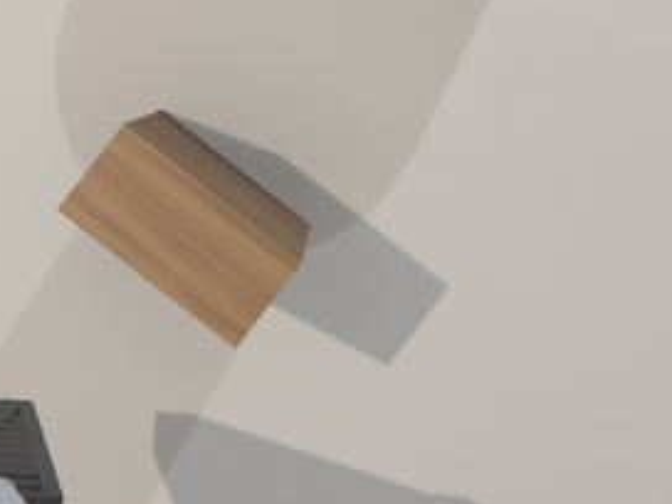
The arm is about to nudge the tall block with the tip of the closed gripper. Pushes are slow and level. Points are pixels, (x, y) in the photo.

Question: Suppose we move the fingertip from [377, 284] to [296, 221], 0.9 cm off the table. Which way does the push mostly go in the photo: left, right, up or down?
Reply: left

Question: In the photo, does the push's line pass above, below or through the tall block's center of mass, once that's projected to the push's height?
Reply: Above it

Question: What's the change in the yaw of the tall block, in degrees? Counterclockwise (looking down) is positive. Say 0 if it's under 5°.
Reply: 18
